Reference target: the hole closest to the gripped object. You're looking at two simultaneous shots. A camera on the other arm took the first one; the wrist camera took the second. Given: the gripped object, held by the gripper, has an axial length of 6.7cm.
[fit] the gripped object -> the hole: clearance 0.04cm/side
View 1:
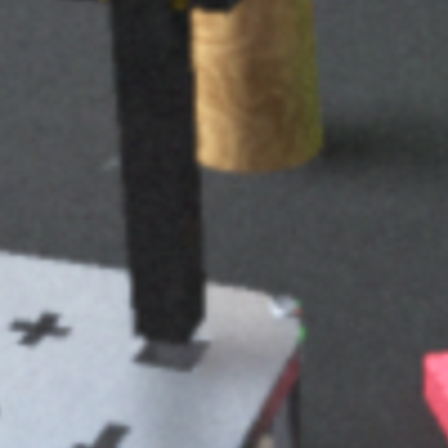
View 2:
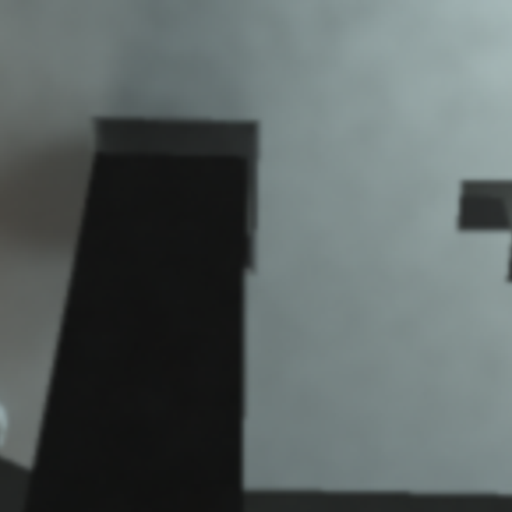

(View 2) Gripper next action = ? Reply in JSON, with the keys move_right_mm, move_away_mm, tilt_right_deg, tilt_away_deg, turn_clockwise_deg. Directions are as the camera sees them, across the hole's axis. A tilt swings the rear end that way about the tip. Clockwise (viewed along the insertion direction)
{"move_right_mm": 0.0, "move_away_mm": 0.2, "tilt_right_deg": 0, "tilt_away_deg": 0, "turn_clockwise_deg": 0}
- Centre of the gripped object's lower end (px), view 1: [170, 327]
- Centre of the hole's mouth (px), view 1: [172, 350]
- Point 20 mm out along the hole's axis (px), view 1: [166, 244]
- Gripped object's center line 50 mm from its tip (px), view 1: [153, 40]
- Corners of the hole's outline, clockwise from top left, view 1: [155, 330], [211, 339], [189, 371], [131, 361]
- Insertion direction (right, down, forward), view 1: [0.00, 0.88, 0.48]
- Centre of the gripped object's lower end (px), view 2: [171, 224]
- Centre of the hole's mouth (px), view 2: [174, 198]
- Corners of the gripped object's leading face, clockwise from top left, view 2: [94, 152], [247, 156], [244, 293], [98, 290]
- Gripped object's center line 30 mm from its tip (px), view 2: [146, 483]
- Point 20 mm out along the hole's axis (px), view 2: [160, 344]
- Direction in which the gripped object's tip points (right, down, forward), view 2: [-0.02, -0.56, 0.83]
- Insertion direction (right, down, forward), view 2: [-0.02, -0.56, 0.83]
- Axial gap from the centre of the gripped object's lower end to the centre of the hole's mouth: 4.6 mm
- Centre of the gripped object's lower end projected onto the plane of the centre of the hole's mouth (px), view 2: [174, 195]
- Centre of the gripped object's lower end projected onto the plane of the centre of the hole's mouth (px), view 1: [171, 351]
